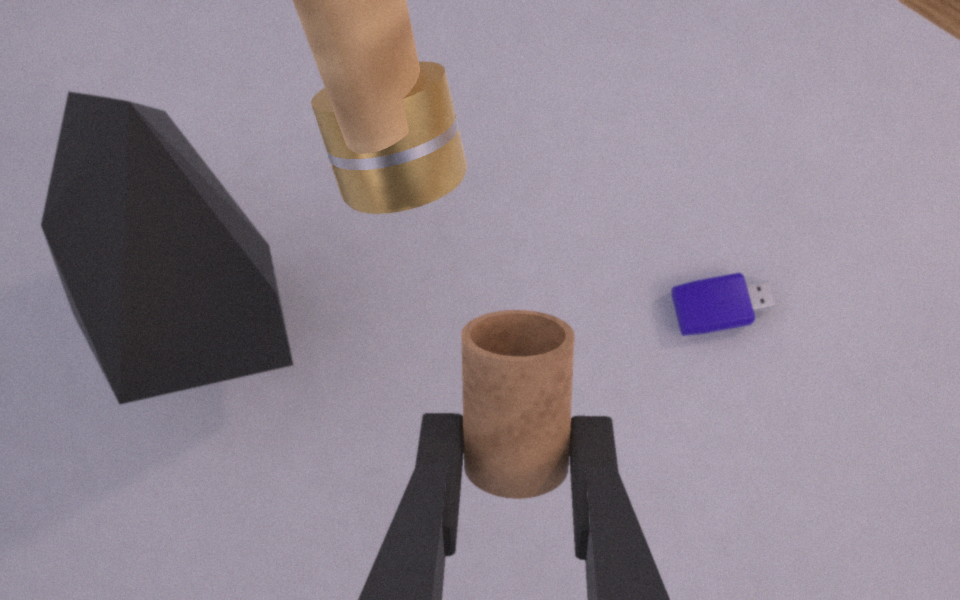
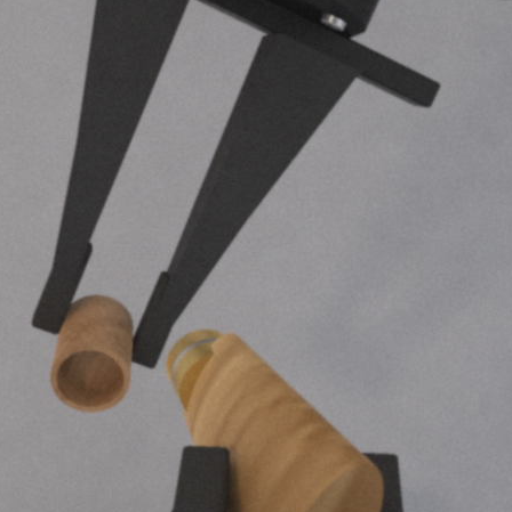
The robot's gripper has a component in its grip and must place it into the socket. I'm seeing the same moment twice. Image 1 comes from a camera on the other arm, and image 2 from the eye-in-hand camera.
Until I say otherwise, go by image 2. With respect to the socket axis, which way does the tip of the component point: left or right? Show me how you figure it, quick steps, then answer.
Tip at (200, 361)
30 mm back along its center line: (255, 450)
If it were straight, that would be at (208, 466)
The difference has a component of 46.6 px right
At about 6.86 px/mm, that's 46.6 / 6.86 = 6.8 mm
Its tail end leans asin(6.8 / 30) = 13° that way, so its tip points left
Answer: left
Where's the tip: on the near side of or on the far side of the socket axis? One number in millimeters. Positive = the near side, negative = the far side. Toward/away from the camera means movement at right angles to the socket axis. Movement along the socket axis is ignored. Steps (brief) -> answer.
Image 2: tip at (200, 361), socket at (90, 379)
Image 1: tip at (405, 184), socket at (517, 333)
Let g be the gap along the axis, d the offset away from image 2's camera, and s the offset to the right in image 2
s ≈ 20.8 mm
In image 2 it looks -5.4 mm out along the axis: 0.53 g + 0.84 d - 0.08 s = -5.4
In image 1 it looks 14.6 mm out along the axis: 0.89 g + 0.42 d - 0.15 s = 14.6
Solving: g = 31.3 mm, d = -24.2 mm
Answer: 24.2
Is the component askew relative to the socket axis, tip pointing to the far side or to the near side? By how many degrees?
5 deg to the far side
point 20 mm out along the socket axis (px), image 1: (519, 204)
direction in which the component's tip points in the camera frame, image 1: [0.20, 0.83, 0.53]
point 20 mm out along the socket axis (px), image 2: (83, 433)
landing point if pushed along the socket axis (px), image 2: (195, 283)
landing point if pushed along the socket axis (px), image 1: (418, 448)
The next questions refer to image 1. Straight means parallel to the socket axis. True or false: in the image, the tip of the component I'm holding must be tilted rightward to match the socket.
False
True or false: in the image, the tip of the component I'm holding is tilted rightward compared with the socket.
True
